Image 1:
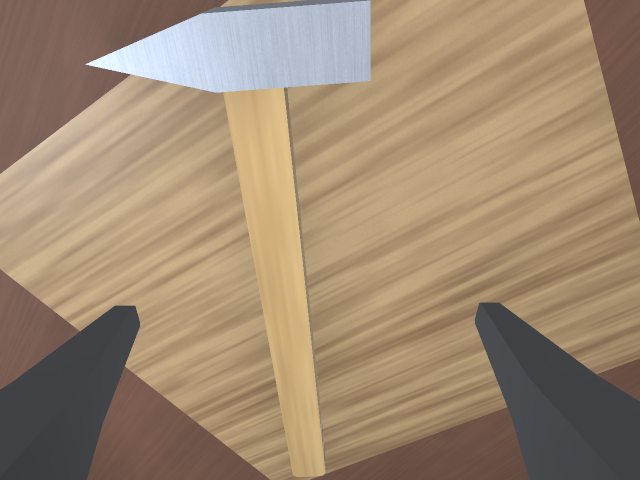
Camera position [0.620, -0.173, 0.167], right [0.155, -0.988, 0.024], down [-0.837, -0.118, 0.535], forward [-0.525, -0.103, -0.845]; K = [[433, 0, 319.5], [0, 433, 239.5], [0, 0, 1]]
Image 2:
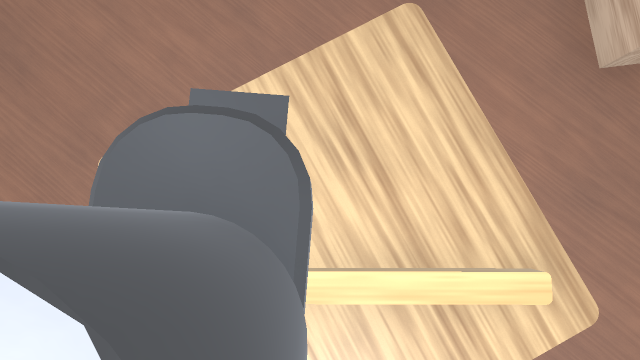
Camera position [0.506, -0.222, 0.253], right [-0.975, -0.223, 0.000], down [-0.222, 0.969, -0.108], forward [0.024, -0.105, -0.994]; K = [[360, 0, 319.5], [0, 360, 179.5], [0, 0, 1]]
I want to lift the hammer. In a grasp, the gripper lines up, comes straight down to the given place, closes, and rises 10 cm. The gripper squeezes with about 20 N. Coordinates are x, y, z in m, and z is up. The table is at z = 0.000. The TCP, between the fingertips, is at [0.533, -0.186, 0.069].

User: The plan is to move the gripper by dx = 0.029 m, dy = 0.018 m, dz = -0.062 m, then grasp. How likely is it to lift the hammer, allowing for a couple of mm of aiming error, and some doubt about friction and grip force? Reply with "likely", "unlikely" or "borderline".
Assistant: likely
